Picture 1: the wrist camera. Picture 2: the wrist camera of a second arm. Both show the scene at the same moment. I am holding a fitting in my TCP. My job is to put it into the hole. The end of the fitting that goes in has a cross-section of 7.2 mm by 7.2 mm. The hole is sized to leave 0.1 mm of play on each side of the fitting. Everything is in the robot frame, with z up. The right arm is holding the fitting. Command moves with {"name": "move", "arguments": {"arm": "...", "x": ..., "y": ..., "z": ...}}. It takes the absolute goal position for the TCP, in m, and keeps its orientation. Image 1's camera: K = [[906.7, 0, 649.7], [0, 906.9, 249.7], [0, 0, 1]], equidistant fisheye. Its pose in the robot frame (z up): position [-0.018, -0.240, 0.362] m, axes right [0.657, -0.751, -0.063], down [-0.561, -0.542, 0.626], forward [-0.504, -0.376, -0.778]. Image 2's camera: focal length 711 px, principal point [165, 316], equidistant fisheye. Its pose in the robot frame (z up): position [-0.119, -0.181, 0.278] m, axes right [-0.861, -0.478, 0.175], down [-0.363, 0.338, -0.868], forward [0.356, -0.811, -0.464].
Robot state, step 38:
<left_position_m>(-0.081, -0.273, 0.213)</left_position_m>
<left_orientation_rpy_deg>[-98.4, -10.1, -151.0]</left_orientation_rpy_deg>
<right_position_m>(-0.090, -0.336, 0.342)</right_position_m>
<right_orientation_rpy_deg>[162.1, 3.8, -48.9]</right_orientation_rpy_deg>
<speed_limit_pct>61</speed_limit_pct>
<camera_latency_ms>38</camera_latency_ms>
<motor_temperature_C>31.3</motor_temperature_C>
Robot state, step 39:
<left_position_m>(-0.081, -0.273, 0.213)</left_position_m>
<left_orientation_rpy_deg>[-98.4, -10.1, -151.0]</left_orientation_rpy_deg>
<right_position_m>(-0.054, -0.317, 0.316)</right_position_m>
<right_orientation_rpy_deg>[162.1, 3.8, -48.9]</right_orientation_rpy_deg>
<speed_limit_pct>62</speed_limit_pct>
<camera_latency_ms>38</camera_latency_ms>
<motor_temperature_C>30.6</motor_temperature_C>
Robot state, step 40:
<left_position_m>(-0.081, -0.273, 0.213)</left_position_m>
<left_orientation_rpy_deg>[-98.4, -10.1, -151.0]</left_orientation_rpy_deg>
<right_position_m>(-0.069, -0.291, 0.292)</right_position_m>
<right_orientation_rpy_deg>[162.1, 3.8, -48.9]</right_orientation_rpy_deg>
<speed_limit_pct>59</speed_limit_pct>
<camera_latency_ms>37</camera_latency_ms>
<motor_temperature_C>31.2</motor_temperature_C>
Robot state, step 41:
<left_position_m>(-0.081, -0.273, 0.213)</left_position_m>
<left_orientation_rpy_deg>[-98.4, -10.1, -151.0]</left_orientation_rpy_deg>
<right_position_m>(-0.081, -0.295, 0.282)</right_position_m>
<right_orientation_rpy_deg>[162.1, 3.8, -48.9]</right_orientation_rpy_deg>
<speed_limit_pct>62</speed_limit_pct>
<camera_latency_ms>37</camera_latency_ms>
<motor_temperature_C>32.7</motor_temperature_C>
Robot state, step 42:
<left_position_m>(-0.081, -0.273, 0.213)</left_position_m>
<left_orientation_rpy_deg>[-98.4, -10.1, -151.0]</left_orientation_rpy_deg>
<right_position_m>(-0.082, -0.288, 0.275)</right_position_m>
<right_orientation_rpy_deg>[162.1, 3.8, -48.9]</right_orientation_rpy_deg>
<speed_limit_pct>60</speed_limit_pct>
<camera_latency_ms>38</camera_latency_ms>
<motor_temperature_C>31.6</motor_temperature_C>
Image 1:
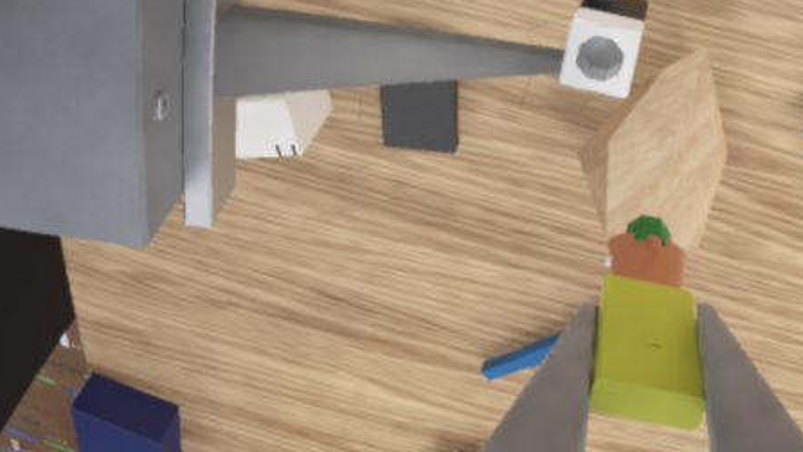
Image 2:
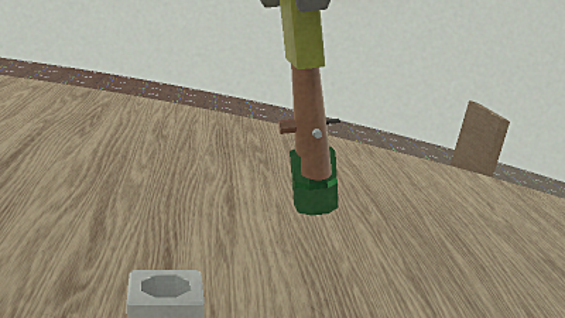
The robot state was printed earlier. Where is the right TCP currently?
(-0.082, -0.288, 0.275)
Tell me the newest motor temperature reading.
31.6 C
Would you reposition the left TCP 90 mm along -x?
{"name": "move", "arguments": {"arm": "left", "x": -0.171, "y": -0.273, "z": 0.213}}
